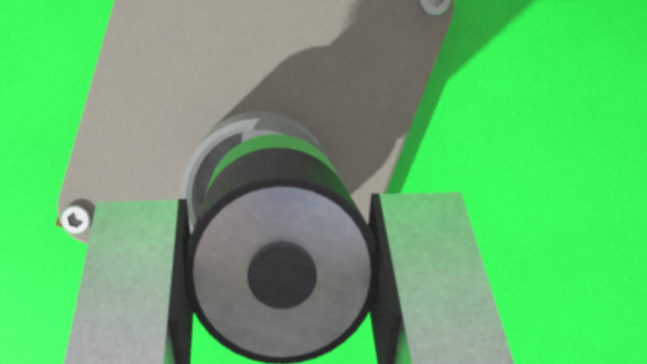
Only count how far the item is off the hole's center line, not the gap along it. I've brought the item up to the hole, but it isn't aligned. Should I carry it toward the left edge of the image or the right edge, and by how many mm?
The left edge, 3.0 mm
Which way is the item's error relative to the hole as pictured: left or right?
Right
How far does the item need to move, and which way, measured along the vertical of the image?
1.1 mm toward the bottom
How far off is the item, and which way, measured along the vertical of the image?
1.1 mm toward the top
